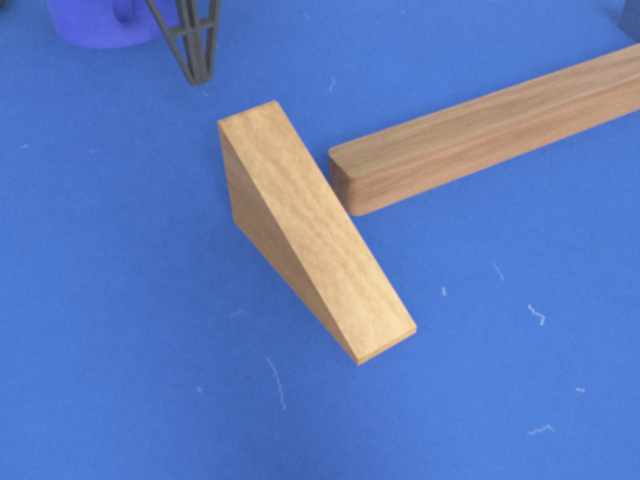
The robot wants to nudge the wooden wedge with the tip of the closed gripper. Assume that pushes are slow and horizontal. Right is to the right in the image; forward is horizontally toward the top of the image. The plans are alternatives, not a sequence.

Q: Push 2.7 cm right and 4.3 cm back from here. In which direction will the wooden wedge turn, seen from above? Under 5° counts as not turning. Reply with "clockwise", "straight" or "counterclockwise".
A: straight

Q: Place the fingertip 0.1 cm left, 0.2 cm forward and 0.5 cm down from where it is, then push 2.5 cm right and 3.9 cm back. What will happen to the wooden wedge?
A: It slides along with almost no turn.

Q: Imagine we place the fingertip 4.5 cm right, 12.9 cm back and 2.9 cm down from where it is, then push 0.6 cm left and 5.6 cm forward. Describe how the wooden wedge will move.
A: It slides, and turns counterclockwise by about 15° (seen from above).

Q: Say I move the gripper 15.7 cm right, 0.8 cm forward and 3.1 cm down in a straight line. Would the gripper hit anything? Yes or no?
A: Yes

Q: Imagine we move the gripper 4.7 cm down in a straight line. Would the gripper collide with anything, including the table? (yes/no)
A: yes
